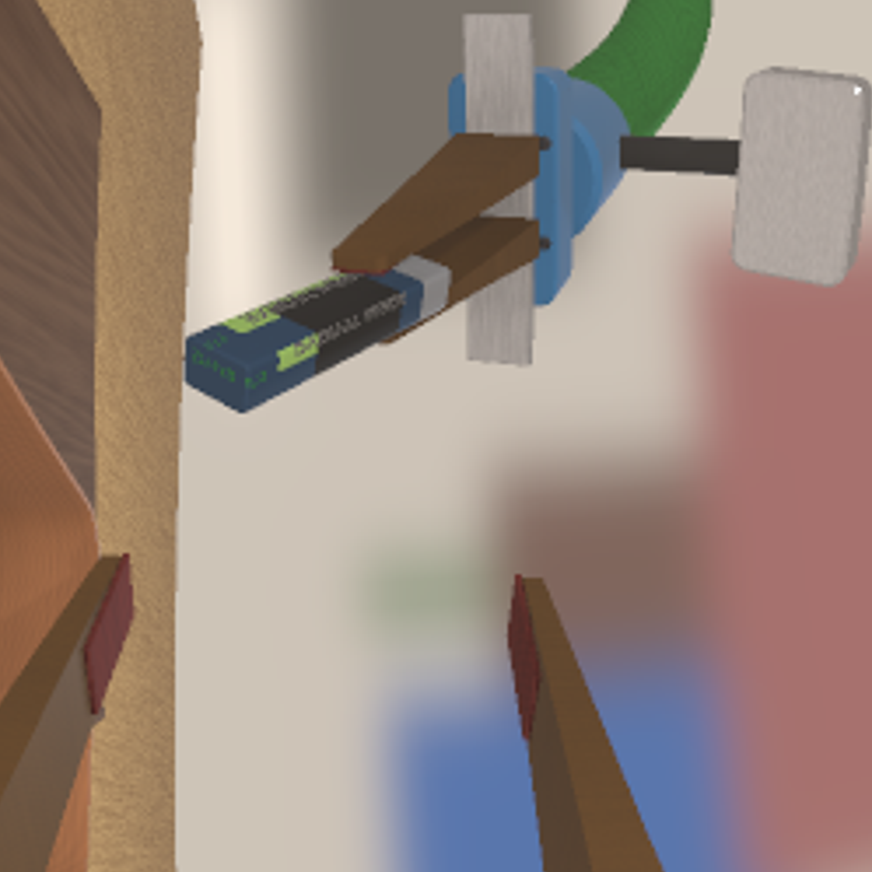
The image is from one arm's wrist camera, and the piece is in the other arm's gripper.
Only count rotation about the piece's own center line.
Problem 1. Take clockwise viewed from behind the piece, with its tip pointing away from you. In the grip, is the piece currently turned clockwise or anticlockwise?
Anticlockwise
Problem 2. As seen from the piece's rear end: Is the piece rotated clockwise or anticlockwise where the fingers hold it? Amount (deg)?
12 degrees anticlockwise
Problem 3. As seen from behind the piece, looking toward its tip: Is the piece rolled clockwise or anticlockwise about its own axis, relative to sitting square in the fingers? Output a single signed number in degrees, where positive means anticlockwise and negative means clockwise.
12
